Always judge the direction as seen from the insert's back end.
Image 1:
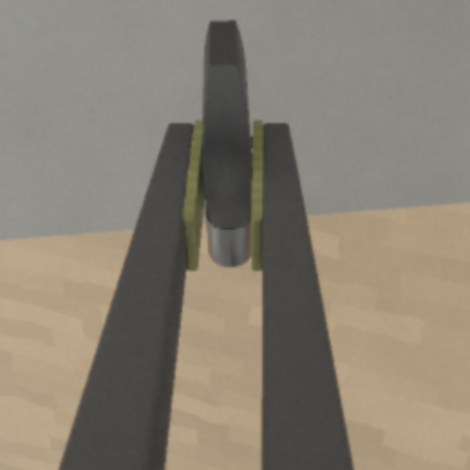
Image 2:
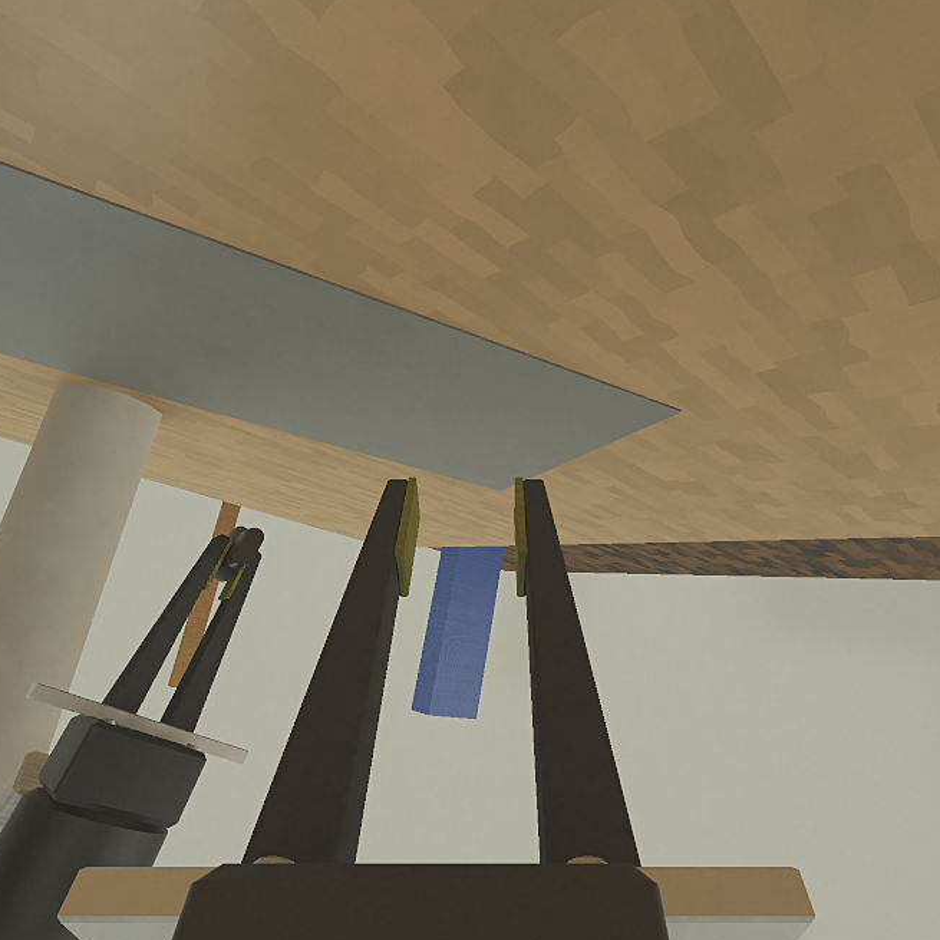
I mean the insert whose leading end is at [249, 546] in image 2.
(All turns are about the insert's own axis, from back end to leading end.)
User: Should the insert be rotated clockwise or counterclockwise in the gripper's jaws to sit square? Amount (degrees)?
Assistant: clockwise, 3°
